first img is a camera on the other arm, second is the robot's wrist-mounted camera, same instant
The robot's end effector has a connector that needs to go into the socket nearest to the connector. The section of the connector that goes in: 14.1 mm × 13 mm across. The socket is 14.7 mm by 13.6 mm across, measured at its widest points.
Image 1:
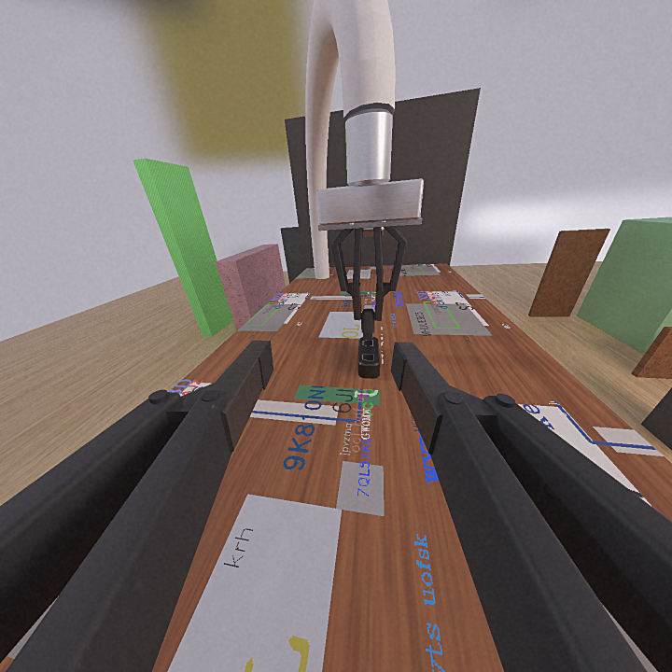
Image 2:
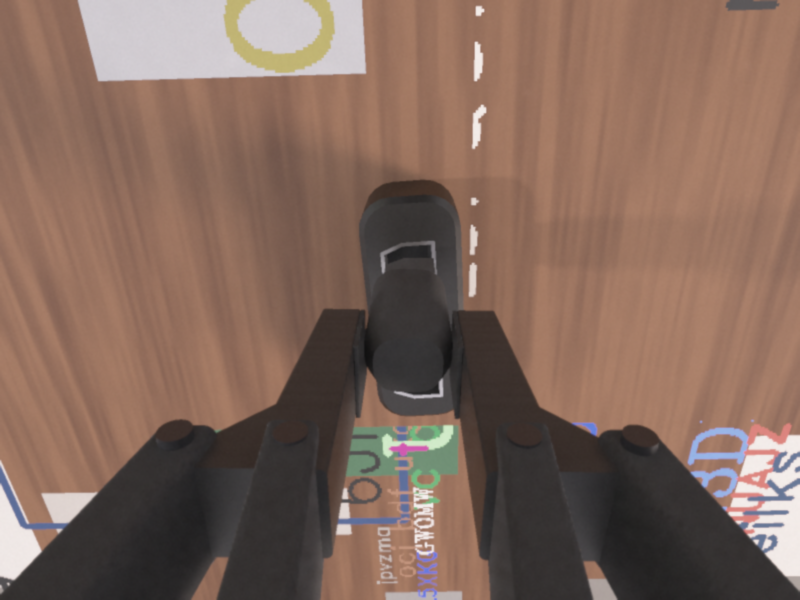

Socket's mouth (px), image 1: (368, 343)
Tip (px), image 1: (368, 338)
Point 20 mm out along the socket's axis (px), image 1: (368, 330)
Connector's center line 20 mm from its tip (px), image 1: (368, 325)
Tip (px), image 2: (409, 281)
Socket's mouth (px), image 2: (409, 270)
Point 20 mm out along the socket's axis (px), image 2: (408, 298)
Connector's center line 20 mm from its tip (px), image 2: (408, 313)
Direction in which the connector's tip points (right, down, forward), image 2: [0.00, -0.41, 0.91]
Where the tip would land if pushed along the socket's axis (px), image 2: (409, 270)
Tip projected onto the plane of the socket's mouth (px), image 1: (368, 343)
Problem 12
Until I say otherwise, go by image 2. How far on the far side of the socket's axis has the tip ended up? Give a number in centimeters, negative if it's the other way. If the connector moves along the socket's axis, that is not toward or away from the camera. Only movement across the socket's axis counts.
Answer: +0.02
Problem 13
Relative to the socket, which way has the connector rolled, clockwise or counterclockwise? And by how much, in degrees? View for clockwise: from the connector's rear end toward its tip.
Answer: 5° clockwise
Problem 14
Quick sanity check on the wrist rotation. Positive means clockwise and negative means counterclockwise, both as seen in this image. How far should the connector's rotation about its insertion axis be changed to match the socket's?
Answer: -5°
